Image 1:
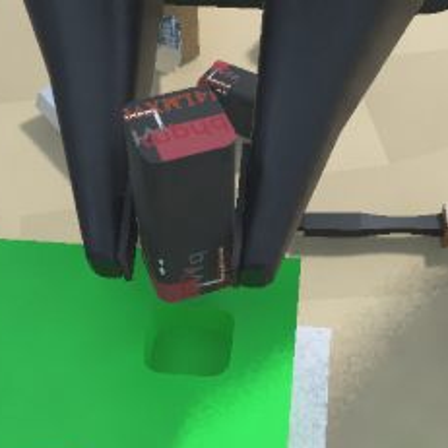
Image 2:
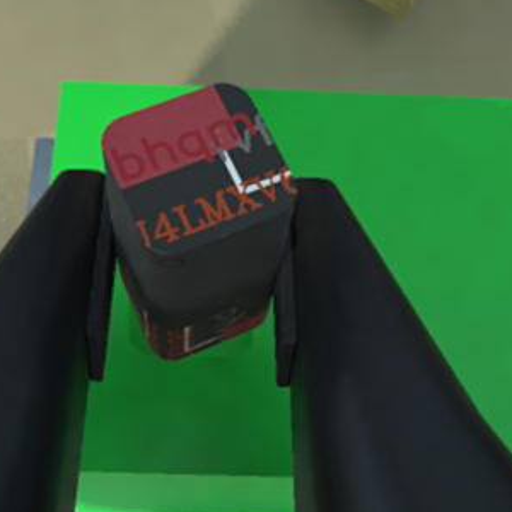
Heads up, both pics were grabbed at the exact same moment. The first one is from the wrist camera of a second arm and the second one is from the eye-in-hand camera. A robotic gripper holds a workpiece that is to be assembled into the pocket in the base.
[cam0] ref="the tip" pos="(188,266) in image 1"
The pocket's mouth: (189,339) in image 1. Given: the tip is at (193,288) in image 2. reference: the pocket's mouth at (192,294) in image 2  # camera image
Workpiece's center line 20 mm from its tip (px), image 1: (182,180)
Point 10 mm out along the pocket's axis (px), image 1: (186,306)
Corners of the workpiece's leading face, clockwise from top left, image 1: (137,248), (213,228), (239,284), (161,306)
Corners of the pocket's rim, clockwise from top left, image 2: (132,235), (255,239), (255,358), (124,354)
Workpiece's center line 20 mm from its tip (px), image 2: (196,215)
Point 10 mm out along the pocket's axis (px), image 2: (193,266)
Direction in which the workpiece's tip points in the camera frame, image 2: [-0.04, 0.47, 0.88]
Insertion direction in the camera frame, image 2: [-0.04, 0.47, 0.88]
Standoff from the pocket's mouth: 15.3 mm
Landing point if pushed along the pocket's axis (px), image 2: (191,330)
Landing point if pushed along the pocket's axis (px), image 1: (191,319)
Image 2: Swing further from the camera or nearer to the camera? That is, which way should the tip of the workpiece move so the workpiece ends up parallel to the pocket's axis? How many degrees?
0.0°
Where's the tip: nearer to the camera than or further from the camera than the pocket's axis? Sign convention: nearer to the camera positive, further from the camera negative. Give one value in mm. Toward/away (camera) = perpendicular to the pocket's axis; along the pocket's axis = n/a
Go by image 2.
5.0
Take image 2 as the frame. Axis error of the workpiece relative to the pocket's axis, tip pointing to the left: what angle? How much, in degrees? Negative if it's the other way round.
0.0
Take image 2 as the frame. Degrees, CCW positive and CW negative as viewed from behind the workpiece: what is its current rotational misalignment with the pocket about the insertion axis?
25.2°
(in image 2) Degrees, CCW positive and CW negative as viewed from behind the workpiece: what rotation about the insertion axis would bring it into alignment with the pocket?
-25.2°
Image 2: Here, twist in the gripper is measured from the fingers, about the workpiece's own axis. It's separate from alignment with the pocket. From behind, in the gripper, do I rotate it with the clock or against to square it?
with
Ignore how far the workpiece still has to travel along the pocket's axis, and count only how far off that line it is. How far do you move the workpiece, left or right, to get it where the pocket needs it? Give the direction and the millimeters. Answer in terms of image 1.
0.7 mm left
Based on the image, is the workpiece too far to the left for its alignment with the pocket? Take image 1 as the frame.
No
